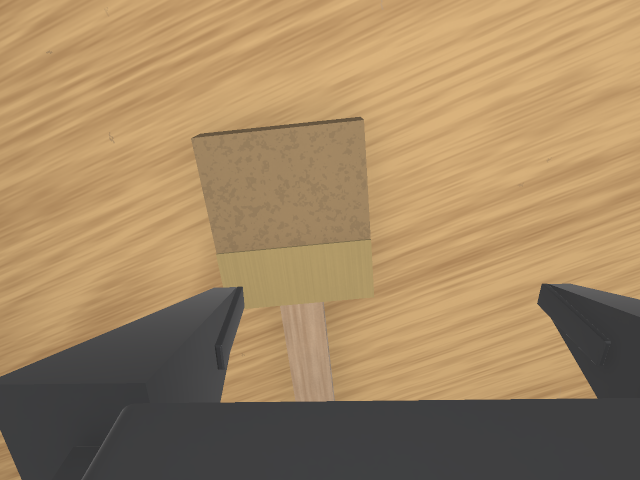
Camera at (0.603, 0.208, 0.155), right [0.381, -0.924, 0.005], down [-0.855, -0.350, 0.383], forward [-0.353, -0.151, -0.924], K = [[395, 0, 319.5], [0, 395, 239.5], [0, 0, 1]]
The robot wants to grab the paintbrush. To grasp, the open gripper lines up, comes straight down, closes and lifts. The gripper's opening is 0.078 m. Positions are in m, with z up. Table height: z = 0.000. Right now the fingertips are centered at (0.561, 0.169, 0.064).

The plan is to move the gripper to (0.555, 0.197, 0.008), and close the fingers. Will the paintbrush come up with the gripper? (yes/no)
yes
